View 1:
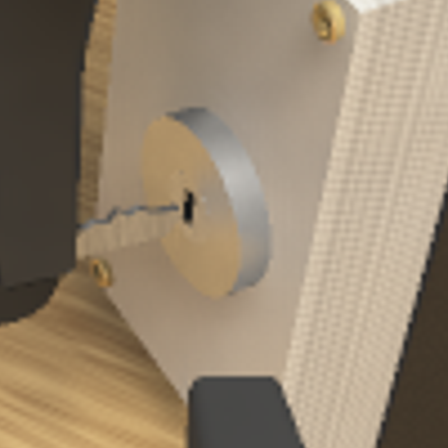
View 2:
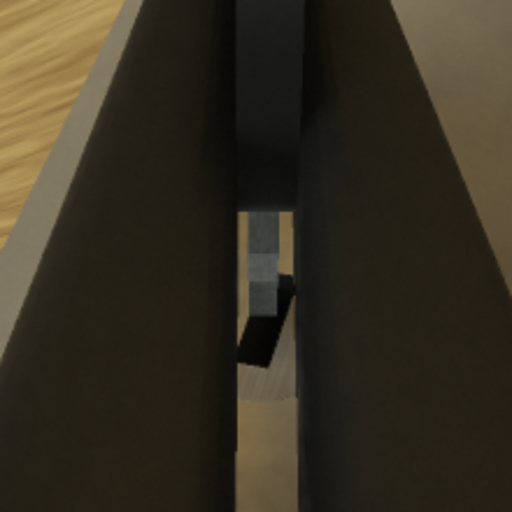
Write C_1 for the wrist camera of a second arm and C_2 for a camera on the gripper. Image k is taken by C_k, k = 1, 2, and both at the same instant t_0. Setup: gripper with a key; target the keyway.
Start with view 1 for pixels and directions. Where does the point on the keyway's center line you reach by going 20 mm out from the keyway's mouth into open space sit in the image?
[82, 245]
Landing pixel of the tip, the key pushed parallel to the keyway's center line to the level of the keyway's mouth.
[188, 208]
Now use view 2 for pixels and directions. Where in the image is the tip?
[262, 302]
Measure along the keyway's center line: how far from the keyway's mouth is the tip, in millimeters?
2.0 mm
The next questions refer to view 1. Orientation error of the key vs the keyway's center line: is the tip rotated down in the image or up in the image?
Down
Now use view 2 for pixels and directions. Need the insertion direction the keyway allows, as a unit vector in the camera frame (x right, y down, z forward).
[0.15, 0.64, 0.75]
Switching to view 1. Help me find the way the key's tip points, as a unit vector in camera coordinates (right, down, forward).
[0.95, -0.23, 0.20]
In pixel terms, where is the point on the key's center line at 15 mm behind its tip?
[92, 233]
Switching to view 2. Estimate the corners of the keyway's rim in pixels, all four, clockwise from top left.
[265, 270], [300, 276], [268, 369], [232, 362]
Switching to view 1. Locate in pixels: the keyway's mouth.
[188, 207]
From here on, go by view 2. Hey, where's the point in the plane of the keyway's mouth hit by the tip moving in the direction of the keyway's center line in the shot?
[267, 318]
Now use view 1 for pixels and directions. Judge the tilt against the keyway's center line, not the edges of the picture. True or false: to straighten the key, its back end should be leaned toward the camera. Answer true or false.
true
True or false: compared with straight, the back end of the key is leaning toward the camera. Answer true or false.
false
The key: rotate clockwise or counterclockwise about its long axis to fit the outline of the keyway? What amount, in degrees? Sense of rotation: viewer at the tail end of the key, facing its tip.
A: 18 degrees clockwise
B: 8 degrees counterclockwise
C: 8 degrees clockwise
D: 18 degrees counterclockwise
A
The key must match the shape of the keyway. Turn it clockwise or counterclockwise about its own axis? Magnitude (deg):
Clockwise, 18 degrees
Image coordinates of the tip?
[178, 211]
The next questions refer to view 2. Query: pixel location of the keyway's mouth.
[267, 318]
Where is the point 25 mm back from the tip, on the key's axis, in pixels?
[265, 57]
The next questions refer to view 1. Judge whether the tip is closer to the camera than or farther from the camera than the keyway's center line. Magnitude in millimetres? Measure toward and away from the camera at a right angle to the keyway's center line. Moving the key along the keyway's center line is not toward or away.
0.0 mm
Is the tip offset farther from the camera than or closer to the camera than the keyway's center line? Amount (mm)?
0.0 mm
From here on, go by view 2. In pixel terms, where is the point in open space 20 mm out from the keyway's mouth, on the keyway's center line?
[213, 139]
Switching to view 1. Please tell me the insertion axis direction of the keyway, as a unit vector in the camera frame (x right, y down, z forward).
[0.89, -0.31, 0.34]
